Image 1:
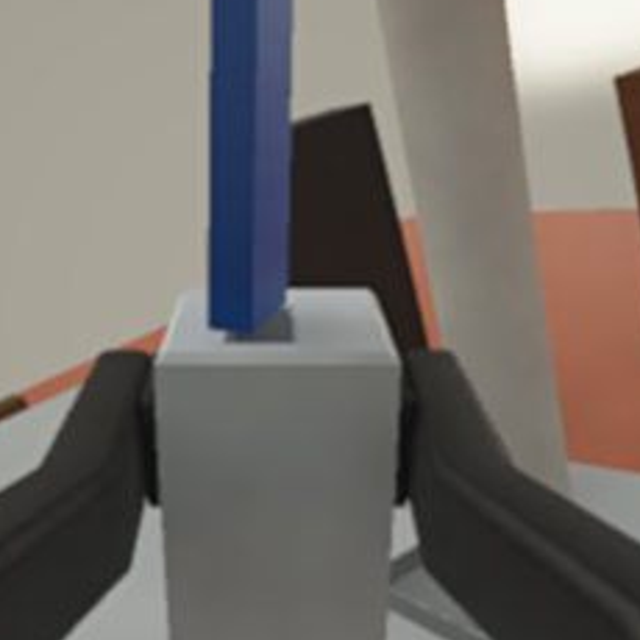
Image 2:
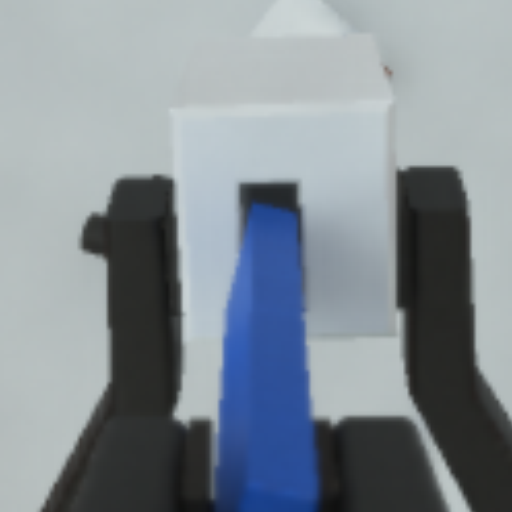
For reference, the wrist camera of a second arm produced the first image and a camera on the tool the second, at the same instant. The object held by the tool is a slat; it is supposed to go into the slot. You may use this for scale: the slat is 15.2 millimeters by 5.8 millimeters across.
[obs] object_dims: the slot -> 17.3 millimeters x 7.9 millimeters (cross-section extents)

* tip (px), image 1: (249, 316)
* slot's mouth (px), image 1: (261, 322)
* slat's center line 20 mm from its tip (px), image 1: (251, 162)
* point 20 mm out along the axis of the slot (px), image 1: (261, 170)
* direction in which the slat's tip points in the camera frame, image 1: [-0.02, 0.96, 0.26]
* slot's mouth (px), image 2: (272, 247)
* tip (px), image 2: (260, 261)
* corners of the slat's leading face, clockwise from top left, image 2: (252, 202), (295, 212), (267, 318), (225, 309)
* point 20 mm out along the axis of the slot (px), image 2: (269, 299)
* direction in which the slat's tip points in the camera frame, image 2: [0.00, -0.38, 0.93]
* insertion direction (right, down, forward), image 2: [0.02, -0.38, 0.93]
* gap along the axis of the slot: 0.1 cm
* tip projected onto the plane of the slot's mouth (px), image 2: (260, 258)
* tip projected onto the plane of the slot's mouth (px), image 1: (249, 325)
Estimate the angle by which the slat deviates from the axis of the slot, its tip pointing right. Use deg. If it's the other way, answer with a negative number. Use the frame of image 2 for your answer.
-1.2
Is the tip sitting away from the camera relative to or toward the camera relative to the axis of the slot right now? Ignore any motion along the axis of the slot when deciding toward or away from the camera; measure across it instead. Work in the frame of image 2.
away
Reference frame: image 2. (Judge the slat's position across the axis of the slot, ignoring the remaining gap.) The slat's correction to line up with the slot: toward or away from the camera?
Toward
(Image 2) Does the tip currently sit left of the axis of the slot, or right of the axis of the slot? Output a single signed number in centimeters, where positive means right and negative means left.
-0.1
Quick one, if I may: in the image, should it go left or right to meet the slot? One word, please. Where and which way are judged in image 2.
right
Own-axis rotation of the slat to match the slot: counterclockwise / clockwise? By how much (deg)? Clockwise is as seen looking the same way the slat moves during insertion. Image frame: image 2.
16.3° counterclockwise
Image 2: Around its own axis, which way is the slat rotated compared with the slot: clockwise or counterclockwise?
clockwise
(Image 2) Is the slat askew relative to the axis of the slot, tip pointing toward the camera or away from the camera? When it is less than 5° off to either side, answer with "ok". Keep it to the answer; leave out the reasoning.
ok
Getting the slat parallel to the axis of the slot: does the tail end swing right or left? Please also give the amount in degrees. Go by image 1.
1.2° left
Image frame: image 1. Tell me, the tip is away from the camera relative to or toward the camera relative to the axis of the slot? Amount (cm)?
0.1 cm toward
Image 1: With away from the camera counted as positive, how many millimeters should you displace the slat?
1 mm
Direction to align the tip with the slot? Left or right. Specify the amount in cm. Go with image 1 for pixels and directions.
0.2 cm right
